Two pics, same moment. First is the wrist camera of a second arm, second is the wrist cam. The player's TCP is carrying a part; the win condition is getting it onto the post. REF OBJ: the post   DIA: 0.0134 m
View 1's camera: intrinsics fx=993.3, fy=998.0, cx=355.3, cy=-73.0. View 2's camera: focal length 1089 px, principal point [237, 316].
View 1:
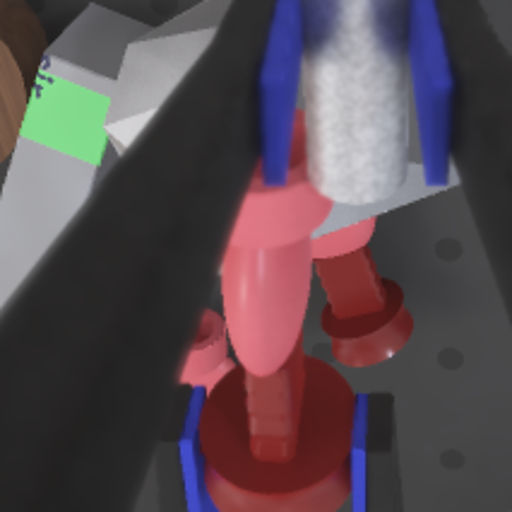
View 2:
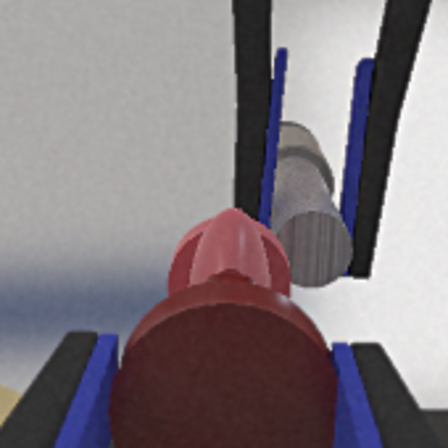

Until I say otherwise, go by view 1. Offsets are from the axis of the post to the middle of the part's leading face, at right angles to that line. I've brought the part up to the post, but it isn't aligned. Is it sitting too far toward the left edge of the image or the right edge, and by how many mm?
The left edge, 13.0 mm
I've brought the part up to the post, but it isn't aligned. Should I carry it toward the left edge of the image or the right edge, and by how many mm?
The right edge, 13.0 mm
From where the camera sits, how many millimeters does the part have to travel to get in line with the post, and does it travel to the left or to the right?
13.0 mm, to the right
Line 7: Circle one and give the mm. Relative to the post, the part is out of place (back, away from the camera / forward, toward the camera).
Back, away from the camera, 6.2 mm
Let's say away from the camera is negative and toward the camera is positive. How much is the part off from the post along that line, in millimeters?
-6.2 mm
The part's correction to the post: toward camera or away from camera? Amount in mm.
Toward camera, 6.2 mm.
